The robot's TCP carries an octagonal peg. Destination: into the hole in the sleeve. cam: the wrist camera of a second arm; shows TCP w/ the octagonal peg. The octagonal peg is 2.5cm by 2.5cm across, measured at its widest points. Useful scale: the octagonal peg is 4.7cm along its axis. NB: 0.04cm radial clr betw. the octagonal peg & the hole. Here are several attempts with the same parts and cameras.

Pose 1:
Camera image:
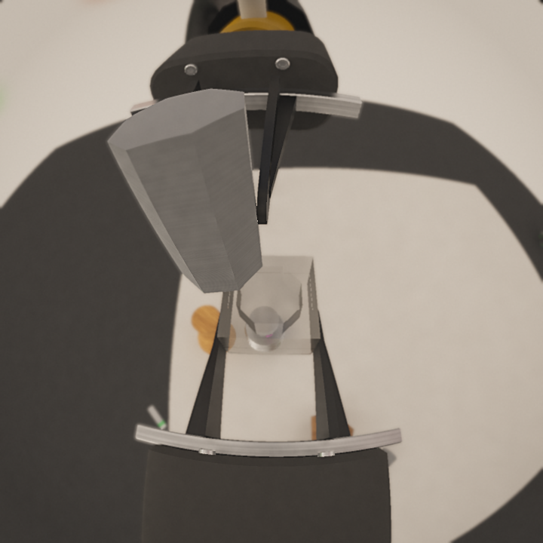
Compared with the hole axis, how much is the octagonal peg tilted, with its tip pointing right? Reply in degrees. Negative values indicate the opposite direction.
2
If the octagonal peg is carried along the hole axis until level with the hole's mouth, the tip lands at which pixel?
(232, 294)

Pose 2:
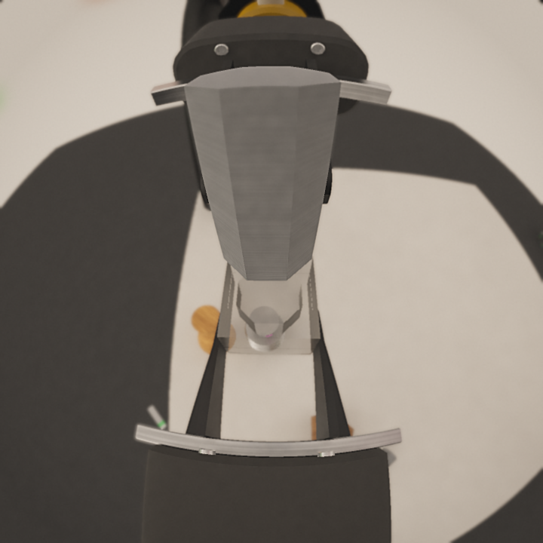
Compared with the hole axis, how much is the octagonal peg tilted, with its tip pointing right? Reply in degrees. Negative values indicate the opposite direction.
0
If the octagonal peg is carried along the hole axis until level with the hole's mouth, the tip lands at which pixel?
(269, 293)

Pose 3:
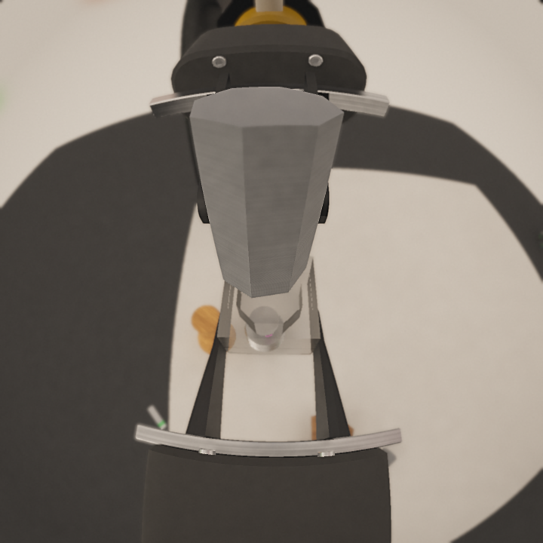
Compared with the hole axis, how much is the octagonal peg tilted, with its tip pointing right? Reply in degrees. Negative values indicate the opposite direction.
-3
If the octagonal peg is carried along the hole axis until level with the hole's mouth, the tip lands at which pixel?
(264, 297)

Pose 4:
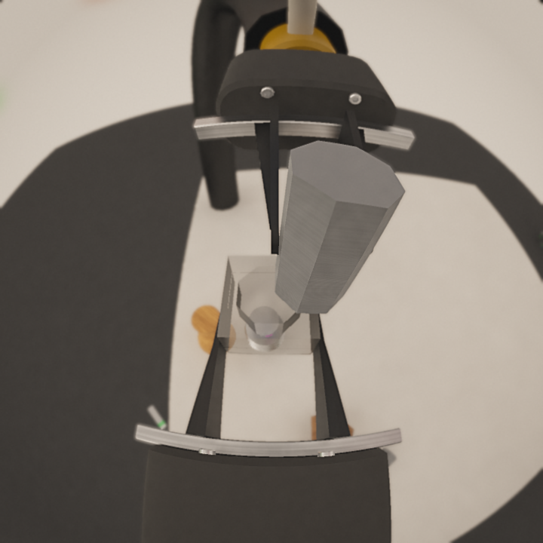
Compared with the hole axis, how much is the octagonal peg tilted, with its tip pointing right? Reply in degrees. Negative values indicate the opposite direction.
-4
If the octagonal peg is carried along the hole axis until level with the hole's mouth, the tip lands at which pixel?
(306, 294)

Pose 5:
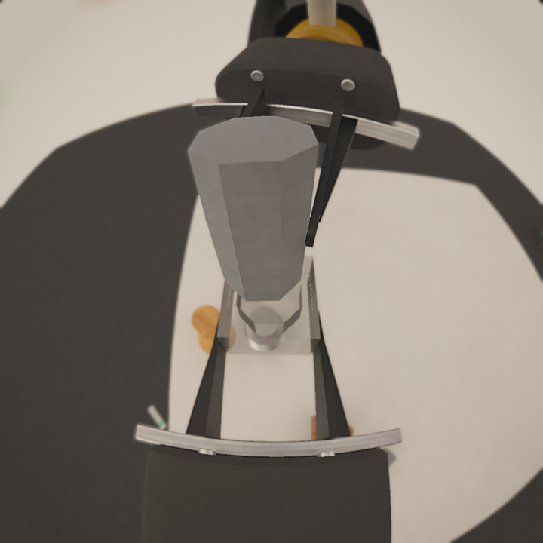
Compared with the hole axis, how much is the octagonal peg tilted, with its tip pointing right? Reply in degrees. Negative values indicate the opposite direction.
0
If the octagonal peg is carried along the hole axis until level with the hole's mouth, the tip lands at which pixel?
(264, 291)

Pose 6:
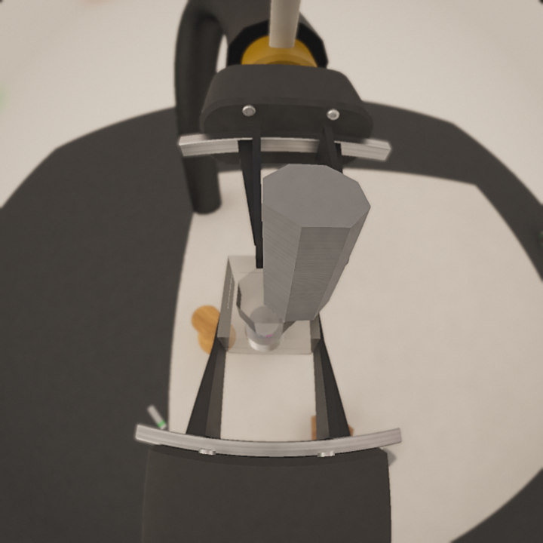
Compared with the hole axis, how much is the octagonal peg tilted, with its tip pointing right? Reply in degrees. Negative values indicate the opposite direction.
-2
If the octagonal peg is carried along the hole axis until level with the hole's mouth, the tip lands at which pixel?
(295, 293)
